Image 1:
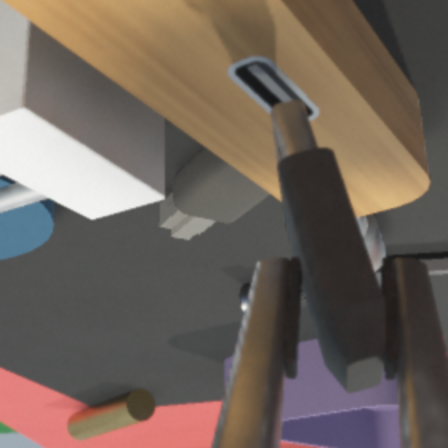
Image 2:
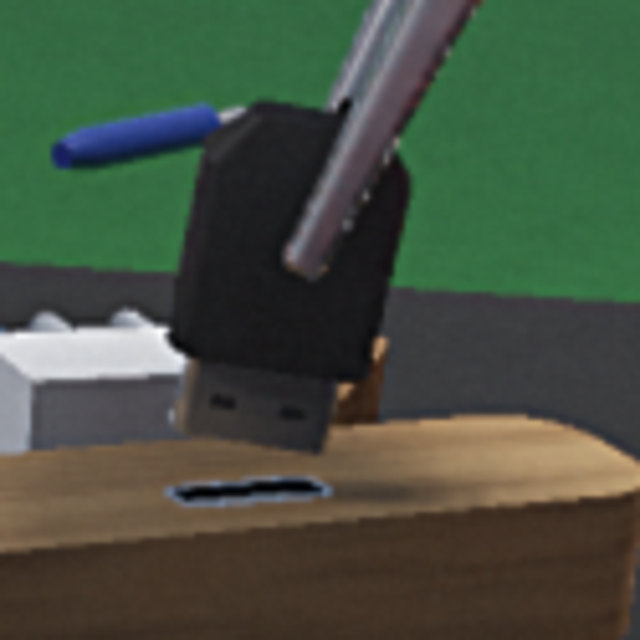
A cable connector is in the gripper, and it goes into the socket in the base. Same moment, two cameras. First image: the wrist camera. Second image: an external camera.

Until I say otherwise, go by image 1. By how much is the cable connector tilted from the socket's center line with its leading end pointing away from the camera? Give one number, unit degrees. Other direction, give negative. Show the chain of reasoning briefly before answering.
If it were straight, the cable connector would be seen about 60° from end-on
It's seen about 55° from end-on
Its back end leans 60 - 55 = 5° toward the camera, so its leading end points away from the camera
=> 5

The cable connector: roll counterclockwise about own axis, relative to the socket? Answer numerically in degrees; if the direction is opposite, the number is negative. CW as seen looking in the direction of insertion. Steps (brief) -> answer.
Across its leading end, its midline runs from (273, 140) to (306, 132)
Matched to the socket, that would run from (276, 144) to (304, 128)
So it's rolled about 26° clockwise
=> -26

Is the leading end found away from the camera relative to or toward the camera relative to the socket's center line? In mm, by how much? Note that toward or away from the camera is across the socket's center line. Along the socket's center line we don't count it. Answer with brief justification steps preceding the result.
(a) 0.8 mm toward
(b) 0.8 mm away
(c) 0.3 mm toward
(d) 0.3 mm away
Image 1: leading end at (289, 136), socket at (275, 93)
Image 2: leading end at (249, 434), socket at (249, 491)
Let g be the gap along the axis, d the offset away from image 1's camera, and s the offset to the right in image 1
s ≈ 1.8 mm
In image 1 it looks 6.9 mm out along the axis: 0.83 g + 0.55 d = 6.9
In image 2 it looks -0.7 mm across the axis (right is positive): -1.0 d + 0.05 s = -0.7
Solving: g = 7.8 mm, d = 0.8 mm
=> b

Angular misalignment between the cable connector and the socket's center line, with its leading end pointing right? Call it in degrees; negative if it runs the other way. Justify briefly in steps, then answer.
Leading end at (289, 136)
30 mm back along its center line: (341, 299)
If it were straight, that would be at (301, 312)
The difference has a component of 39.7 px right
At about 6.76 px/mm, that's 39.7 / 6.76 = 5.9 mm
Its back end leans asin(5.9 / 30) = 11° that way, so its leading end points left
=> -11

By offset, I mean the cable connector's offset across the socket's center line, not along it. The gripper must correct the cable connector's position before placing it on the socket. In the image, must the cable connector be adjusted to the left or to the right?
To the left
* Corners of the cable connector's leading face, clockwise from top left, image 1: (268, 104), (303, 96), (308, 164), (278, 171)
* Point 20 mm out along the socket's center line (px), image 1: (282, 202)
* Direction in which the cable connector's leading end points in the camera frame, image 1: [-0.27, -0.87, 0.40]
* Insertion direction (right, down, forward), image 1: [-0.08, -0.94, 0.34]
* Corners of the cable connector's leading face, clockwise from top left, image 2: (171, 410), (325, 435), (326, 457), (171, 433)
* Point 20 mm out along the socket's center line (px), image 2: (265, 332)
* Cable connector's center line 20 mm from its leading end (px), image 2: (281, 286)
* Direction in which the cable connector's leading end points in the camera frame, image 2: [-0.23, 0.86, 0.45]
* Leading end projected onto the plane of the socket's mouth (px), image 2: (243, 496)
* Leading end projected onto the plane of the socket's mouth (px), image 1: (287, 95)
